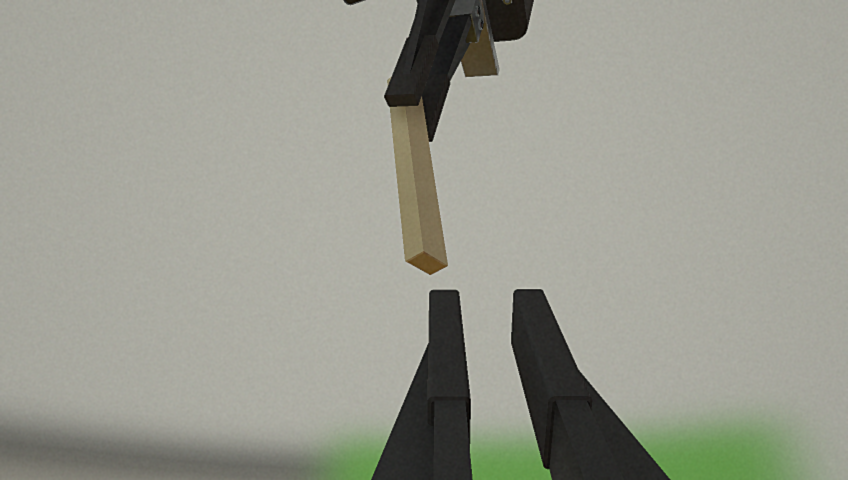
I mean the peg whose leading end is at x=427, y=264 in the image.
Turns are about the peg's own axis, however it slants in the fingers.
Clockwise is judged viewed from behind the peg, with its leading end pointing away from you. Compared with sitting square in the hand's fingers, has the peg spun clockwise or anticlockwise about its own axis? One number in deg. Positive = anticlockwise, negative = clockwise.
-23

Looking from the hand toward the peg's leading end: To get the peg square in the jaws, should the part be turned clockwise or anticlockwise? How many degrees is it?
anticlockwise, 23 degrees

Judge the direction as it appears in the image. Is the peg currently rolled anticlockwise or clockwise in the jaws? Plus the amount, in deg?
anticlockwise, 23 degrees

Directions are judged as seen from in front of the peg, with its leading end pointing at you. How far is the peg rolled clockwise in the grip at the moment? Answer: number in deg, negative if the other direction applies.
-23
